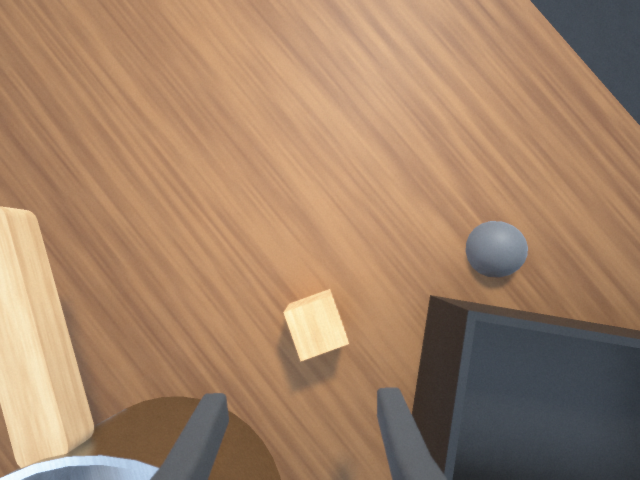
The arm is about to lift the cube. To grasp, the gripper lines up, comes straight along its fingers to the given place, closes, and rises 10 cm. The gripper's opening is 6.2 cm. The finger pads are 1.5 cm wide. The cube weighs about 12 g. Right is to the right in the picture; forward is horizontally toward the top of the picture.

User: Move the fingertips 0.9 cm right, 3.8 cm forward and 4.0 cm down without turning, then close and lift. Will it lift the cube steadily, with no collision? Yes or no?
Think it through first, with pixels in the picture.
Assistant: Open fingertips: (267, 301) and (380, 297)
Their height above the table: 2.1 cm
Way in: clear.
The fingers overlap it by 0.8 cm from their tips.
Width at the pads: 2.8 cm
Once gripped, the pads press on it about 5° from head-on.
Weight: about 12 g
Center of mass: (316, 322)
The pads can hold that.
Answer: Yes

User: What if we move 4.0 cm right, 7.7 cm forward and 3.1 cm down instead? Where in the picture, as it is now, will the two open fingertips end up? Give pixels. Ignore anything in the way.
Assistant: (324, 229) and (441, 225)

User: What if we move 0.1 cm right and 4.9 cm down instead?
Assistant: (255, 364) and (362, 361)

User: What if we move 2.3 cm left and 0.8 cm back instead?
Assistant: (171, 427) and (321, 423)
